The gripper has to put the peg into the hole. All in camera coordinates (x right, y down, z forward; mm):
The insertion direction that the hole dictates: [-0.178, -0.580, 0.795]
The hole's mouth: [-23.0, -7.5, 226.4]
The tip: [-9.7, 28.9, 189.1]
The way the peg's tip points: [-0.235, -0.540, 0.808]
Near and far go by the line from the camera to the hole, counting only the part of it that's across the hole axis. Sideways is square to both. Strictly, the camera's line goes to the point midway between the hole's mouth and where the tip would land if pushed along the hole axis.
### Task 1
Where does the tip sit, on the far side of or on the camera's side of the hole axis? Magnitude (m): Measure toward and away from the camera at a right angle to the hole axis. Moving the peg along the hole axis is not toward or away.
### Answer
0.0078 m to the far side

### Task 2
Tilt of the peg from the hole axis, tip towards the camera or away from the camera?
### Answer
away

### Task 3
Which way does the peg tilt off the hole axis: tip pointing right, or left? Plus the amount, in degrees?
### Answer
4 deg left

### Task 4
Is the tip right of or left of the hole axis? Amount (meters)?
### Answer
0.0031 m right
